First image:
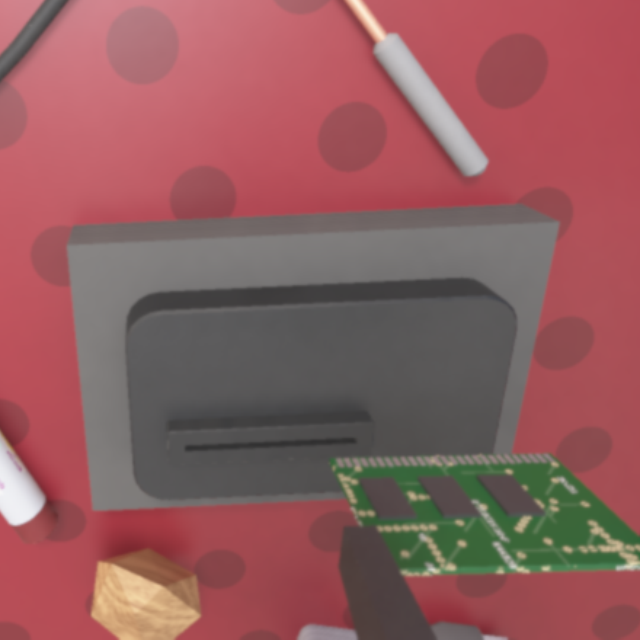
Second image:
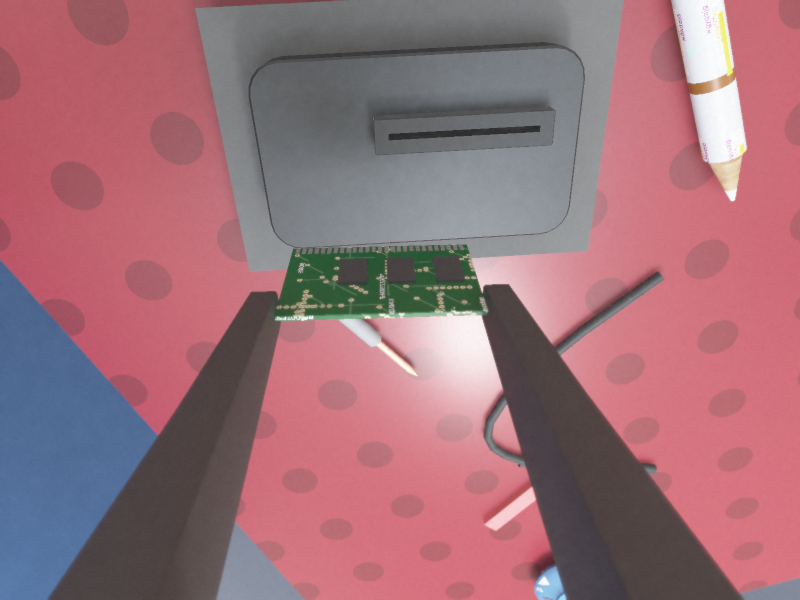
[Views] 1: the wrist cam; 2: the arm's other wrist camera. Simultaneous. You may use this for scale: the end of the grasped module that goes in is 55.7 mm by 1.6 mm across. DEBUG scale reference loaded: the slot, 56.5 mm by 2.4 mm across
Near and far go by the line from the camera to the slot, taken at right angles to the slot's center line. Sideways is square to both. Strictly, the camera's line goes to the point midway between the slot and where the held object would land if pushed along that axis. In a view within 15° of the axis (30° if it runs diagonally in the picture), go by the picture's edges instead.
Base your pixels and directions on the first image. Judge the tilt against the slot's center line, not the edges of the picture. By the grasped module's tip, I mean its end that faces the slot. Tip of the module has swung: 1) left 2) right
1
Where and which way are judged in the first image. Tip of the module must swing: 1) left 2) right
2
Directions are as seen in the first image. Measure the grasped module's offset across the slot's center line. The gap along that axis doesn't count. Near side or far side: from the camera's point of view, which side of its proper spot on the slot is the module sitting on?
Near side
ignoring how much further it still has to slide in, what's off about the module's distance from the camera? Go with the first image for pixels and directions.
it's too close
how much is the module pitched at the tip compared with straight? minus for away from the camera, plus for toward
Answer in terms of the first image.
-3°
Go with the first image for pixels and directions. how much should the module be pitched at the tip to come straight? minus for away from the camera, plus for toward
+3°
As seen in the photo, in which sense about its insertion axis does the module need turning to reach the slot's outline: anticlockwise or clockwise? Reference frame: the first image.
anticlockwise
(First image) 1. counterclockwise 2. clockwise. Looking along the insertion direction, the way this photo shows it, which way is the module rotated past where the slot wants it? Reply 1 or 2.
2
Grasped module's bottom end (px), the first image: (440, 458)
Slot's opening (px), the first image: (270, 444)
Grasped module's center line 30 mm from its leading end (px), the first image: (503, 539)
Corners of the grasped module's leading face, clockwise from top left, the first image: (332, 457), (547, 452), (546, 458), (332, 463)
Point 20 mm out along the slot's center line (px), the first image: (283, 484)
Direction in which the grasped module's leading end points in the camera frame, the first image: [-0.02, -0.34, 0.94]
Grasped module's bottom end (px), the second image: (380, 248)
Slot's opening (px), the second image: (464, 132)
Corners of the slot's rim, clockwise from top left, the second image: (388, 133), (540, 125), (539, 131), (388, 140)
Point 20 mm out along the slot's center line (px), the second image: (473, 146)
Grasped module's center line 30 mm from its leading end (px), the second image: (381, 298)
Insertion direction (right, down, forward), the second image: [-0.05, -0.49, 0.87]
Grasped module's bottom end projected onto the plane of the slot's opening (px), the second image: (378, 202)
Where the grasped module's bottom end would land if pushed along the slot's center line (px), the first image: (380, 372)
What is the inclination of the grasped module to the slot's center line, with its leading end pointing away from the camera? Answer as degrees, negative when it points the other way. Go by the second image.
-3
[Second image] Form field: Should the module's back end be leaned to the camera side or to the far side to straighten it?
The back end should be leaned 3° to the camera side.
